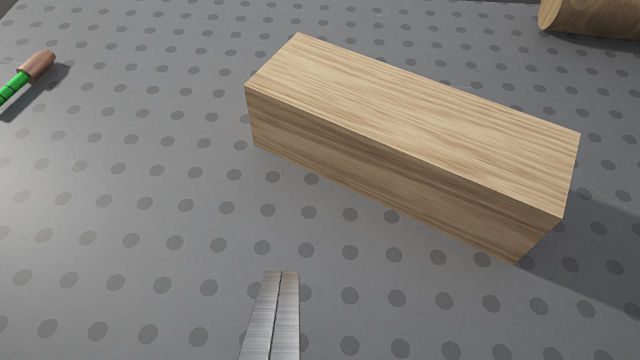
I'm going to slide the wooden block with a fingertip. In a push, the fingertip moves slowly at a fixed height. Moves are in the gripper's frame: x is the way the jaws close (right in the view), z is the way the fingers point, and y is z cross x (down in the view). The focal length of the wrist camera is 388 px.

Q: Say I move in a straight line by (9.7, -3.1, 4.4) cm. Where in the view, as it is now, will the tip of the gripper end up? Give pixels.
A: (511, 179)

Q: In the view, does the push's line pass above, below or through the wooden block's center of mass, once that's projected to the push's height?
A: Below it

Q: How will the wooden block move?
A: It slides, and turns counterclockwise by about 20° (seen from above).
